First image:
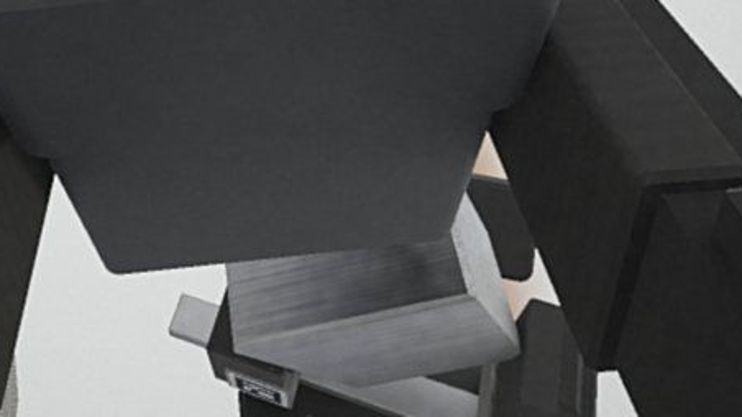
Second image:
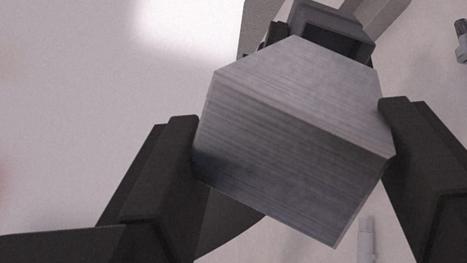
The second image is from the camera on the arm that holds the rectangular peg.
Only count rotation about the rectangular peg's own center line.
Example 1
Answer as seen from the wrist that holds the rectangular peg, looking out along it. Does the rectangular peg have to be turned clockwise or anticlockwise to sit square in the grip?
Anticlockwise
